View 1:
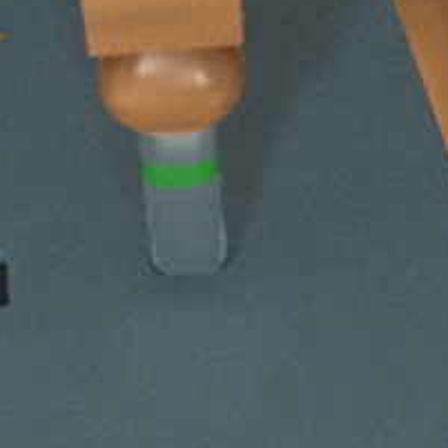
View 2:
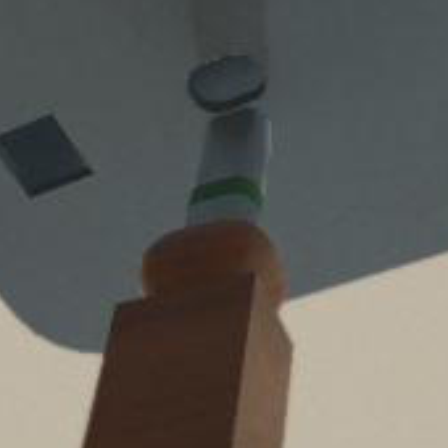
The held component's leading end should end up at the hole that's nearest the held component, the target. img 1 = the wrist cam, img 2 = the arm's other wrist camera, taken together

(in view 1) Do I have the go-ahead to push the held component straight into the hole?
No. Roll the held component 5.6 degrees counterclockwise, as seen from its rear end. Shift the held component 3.3 mm away from the camera. Then slide it straight in.
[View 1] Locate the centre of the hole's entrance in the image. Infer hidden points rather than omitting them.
(189, 254)
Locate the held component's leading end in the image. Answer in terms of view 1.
(189, 259)
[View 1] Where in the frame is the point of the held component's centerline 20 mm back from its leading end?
(170, 68)
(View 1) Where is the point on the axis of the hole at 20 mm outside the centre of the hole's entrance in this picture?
(170, 68)
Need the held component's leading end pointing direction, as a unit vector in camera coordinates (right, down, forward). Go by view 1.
[0.18, 0.75, 0.63]
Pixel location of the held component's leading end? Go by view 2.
(238, 129)
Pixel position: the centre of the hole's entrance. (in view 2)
(225, 83)
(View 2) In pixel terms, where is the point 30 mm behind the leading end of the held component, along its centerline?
(196, 377)
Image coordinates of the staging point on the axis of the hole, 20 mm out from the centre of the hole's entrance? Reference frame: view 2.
(197, 232)
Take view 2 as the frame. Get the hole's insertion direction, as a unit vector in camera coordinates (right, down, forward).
[0.13, -0.73, 0.67]
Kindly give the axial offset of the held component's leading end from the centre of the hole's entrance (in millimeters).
2.4 mm
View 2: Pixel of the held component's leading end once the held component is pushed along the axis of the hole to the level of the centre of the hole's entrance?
(241, 113)
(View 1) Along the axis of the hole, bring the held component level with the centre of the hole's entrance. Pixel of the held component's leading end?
(191, 280)
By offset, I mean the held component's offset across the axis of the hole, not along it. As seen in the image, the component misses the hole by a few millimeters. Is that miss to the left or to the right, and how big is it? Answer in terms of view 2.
To the right, 1.8 mm
